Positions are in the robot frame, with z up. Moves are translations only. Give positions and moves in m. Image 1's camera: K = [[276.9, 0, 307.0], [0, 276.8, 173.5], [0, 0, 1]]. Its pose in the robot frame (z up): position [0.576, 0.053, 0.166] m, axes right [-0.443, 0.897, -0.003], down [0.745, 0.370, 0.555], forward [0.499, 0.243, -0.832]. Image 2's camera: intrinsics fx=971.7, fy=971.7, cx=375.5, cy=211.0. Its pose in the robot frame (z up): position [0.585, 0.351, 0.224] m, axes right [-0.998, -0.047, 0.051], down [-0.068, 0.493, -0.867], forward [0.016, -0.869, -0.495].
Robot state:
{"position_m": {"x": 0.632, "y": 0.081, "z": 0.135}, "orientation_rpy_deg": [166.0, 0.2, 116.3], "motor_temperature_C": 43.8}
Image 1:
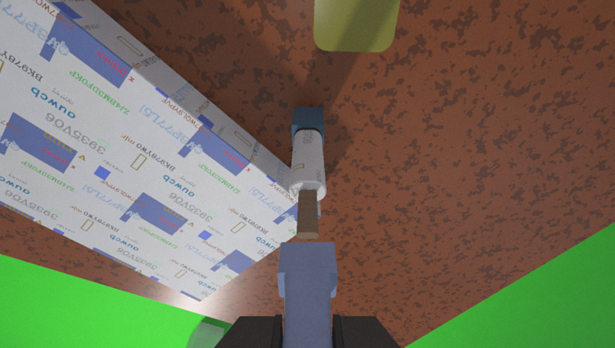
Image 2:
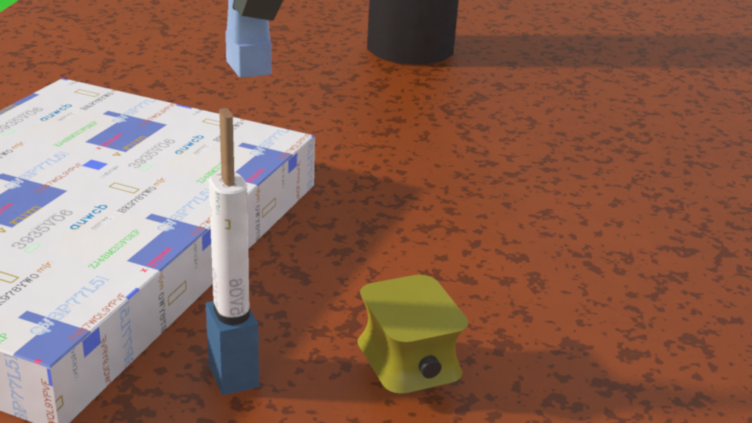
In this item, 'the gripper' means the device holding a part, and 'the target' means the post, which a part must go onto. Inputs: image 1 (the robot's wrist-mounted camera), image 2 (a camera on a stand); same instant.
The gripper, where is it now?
{"x": 0.632, "y": 0.081, "z": 0.135}
